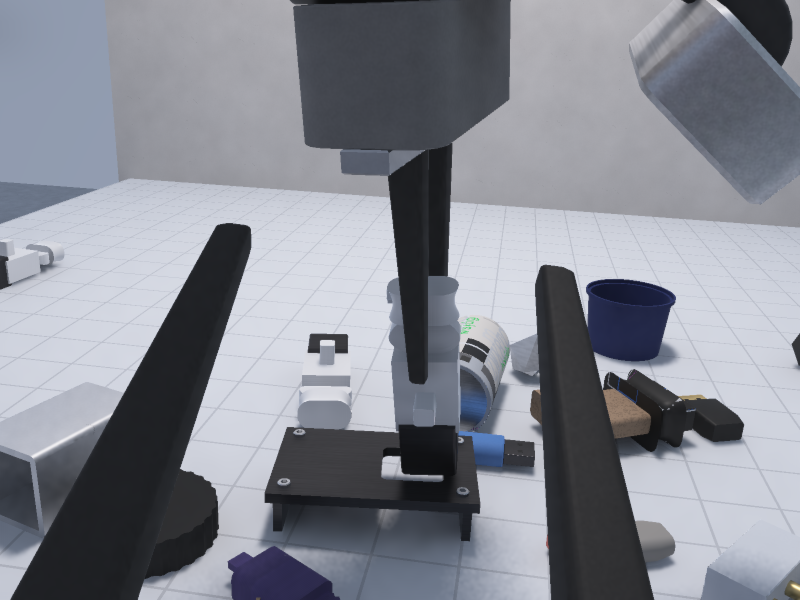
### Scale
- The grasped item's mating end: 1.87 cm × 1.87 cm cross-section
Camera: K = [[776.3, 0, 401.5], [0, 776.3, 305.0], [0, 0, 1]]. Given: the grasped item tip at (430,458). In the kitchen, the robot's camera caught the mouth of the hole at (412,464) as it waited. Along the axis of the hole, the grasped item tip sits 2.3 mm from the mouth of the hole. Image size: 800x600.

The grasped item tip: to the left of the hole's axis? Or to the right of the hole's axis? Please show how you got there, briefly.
Lower end at (430,458), hole at (412,464)
Gap along the axis ≈ 2.3 mm
Pushed straight in, it lands at (430,463)
Its miss has a component of 17.7 px to the right
Scale that way ≈ 2.87 px/mm
Offset = 17.7 / 2.87 = 6.2 mm
So: right

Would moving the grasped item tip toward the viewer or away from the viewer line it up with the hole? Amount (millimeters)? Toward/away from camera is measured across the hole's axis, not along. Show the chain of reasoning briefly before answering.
Lower end at (430,458), hole at (412,464)
Gap along the axis ≈ 2.3 mm
Pushed straight in, it lands at (430,463)
Its miss has a component of 1.4 px away from the viewer
Scale that way ≈ 1.5 px/mm
Offset = 1.4 / 1.5 = 0.9 mm
So: 0.9 mm toward

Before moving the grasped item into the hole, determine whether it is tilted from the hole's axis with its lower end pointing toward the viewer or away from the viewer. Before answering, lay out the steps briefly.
Lower end at (430,458)
30 mm back along its center line: (427,386)
If it were straight, that would be at (435,379)
The difference has a component of 6.2 px toward the viewer
At about 1.28 px/mm, that's 6.2 / 1.28 = 4.8 mm
Its tail end leans asin(4.8 / 30) = 9° that way, so its lower end points away from the viewer
So: away

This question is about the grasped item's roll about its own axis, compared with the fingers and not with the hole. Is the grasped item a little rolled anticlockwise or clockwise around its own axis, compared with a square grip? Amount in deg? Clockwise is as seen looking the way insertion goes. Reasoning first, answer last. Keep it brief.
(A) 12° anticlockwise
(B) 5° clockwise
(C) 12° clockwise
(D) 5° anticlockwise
Across its lower end, its midline runs from (405,457) to (456,458)
Square in the fingers, that would run from (406,454) to (455,462)
So it's rolled about 12° anticlockwise
So: A

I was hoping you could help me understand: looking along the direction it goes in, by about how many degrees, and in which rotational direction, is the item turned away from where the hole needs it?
5° clockwise

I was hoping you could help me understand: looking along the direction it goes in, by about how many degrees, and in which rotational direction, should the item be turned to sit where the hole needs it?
5° counterclockwise

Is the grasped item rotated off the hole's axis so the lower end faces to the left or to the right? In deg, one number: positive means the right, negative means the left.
+5
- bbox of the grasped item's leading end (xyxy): [402, 441, 457, 476]
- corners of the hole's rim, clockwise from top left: (383,447), (442,450), (443,482), (380,479)
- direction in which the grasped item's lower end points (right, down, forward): [0.05, 0.88, 0.48]
